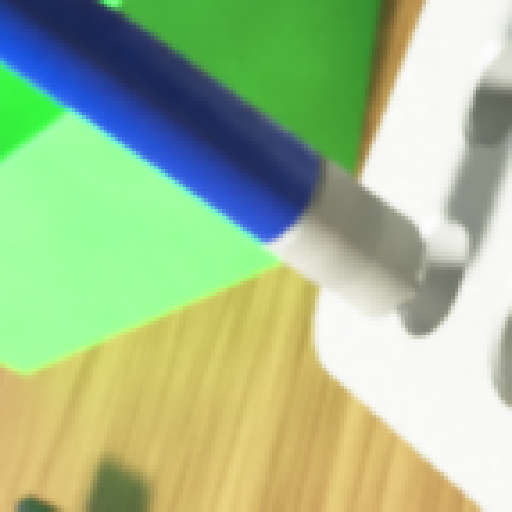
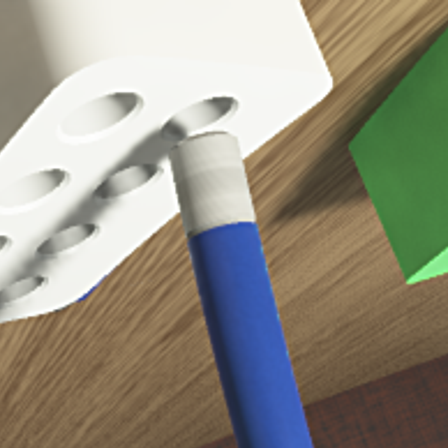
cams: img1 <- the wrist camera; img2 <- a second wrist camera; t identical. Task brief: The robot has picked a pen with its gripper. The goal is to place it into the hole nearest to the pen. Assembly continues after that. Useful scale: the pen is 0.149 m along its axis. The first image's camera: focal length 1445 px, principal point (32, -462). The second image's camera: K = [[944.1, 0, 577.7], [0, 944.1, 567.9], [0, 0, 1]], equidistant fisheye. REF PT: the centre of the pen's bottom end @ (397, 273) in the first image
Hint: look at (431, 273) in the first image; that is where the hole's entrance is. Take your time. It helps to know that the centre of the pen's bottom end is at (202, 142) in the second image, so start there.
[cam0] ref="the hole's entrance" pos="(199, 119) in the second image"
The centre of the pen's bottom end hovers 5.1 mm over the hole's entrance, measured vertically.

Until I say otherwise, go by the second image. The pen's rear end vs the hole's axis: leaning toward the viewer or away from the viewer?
away

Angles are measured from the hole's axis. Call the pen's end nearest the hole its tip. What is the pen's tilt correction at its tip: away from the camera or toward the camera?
The tip needs 2.9° away from the camera.

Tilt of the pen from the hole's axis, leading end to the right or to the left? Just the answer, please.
right

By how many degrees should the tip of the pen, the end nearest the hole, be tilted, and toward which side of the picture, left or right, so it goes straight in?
8.5° to the left

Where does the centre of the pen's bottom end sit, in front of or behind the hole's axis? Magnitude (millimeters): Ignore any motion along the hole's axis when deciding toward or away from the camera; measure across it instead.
in front, 3.0 mm

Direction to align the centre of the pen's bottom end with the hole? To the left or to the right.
right
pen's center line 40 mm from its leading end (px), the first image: (87, 55)
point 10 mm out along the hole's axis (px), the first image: (348, 233)
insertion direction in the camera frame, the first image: [0.88, 0.46, 0.09]
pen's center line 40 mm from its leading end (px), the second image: (261, 397)
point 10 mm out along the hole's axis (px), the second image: (220, 173)
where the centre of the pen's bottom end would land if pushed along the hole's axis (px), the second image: (191, 114)
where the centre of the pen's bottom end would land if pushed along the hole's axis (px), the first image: (439, 294)
